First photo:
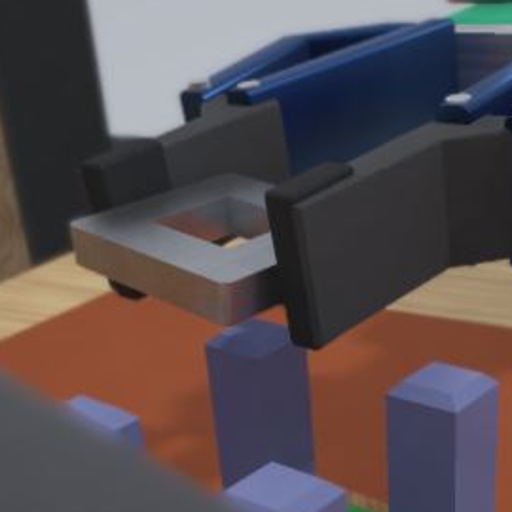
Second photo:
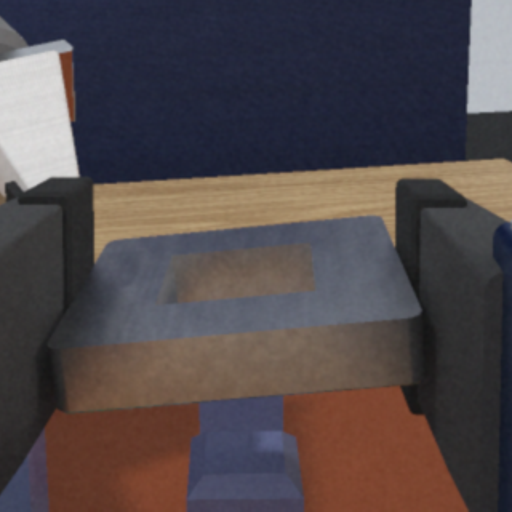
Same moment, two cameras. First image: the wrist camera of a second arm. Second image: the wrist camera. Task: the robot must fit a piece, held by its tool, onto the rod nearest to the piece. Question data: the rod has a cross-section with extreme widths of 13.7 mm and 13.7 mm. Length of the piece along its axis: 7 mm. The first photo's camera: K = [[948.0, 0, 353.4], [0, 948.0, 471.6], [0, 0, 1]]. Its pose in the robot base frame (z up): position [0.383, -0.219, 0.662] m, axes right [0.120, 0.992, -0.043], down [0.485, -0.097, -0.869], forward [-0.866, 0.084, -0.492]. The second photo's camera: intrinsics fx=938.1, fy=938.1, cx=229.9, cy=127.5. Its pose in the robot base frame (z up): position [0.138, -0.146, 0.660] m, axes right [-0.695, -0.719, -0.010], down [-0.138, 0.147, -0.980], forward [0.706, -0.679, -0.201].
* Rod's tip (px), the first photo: (254, 330)
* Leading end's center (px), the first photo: (230, 260)
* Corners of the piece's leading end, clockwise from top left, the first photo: (71, 263), (231, 208), (384, 257), (228, 329)
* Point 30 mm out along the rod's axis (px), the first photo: (237, 166)
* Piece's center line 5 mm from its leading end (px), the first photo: (228, 233)
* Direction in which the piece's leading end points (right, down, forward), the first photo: [-0.02, 0.82, 0.57]
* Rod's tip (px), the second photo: (244, 451)
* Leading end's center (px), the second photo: (244, 328)
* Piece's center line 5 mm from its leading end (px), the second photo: (240, 289)
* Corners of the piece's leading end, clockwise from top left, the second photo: (115, 288), (384, 263), (430, 384), (53, 416)
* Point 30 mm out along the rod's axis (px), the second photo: (242, 217)
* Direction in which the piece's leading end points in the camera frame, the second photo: [0.11, 0.98, 0.17]
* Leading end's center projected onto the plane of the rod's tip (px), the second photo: (245, 434)
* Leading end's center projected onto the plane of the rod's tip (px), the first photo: (238, 336)
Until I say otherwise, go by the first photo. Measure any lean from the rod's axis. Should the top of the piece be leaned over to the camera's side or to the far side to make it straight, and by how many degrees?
To the far side, 5 degrees.
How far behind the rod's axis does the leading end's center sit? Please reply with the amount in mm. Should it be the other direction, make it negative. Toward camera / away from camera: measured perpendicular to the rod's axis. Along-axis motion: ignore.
-2.7
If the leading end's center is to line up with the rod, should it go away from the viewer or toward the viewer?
Away
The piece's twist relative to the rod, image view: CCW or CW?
CW
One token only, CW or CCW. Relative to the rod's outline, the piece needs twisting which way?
CCW
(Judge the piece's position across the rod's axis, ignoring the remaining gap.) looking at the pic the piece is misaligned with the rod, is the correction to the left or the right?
to the right
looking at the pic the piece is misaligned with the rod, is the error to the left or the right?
to the left
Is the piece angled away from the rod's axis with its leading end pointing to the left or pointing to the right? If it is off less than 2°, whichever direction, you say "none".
Left
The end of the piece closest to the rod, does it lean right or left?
It leans left.
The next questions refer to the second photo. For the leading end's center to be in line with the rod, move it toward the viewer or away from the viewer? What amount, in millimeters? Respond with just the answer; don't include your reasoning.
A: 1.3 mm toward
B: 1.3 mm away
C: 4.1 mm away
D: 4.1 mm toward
D
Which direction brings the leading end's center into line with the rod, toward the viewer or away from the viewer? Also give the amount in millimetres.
Toward, 4.1 mm
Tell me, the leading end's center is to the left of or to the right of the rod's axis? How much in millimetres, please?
Right, 0.2 mm
